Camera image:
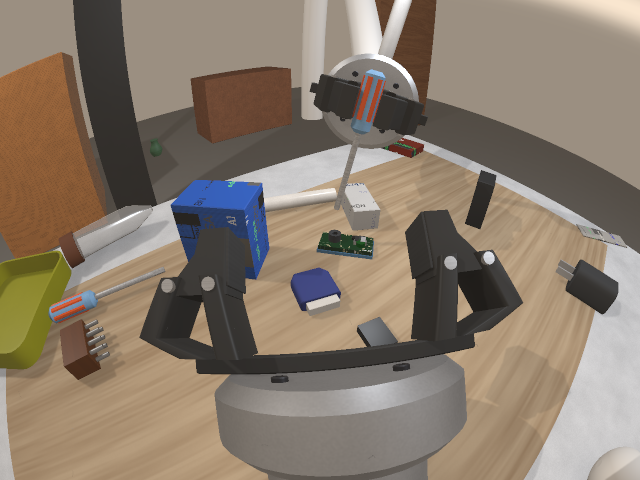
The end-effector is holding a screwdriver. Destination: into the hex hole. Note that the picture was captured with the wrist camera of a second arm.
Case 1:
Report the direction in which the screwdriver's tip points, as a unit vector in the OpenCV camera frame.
[-0.24, 0.82, 0.52]
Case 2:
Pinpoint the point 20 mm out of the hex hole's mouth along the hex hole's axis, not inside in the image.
(336, 211)
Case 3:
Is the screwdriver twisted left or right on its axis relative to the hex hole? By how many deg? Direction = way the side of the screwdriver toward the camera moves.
Unclear from this view: probably between 44.0° left and 36.0° right. A closer look or another angle would help.
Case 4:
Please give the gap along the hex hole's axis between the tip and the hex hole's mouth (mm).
21.8 mm
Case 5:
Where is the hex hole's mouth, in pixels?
(334, 232)
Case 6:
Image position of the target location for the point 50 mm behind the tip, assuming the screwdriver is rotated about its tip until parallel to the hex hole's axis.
(339, 146)
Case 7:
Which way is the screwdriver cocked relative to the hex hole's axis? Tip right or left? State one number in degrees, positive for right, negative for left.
-11.8
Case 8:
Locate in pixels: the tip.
(336, 209)
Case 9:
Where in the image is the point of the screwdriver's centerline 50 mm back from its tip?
(354, 148)
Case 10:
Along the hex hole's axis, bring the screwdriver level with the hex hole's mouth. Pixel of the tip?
(335, 232)
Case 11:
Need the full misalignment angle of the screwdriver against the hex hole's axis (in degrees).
11.8°
